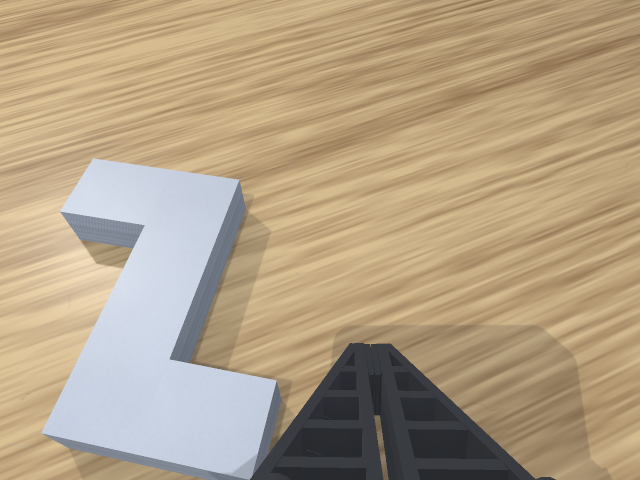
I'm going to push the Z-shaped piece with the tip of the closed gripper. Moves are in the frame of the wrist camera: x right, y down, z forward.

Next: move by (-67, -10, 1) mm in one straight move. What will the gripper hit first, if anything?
The Z-shaped piece

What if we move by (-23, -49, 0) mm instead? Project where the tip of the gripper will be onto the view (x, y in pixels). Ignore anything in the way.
(278, 170)

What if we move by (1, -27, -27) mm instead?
(387, 262)
